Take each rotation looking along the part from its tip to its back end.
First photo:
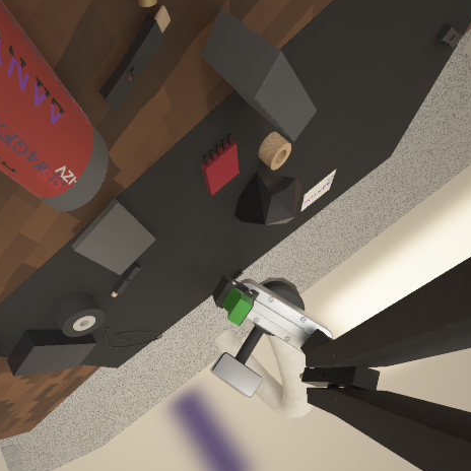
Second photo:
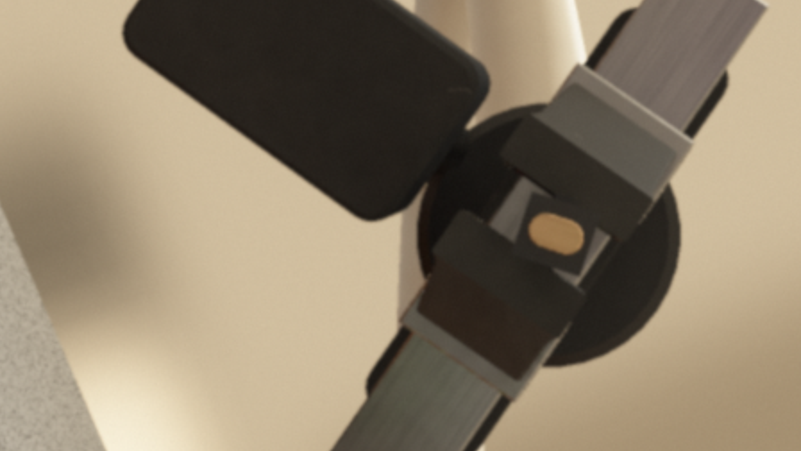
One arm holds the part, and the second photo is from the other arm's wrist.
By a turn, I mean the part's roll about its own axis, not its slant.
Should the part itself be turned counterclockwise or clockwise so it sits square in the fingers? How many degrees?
clockwise, 16 deg
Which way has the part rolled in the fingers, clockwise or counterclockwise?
counterclockwise
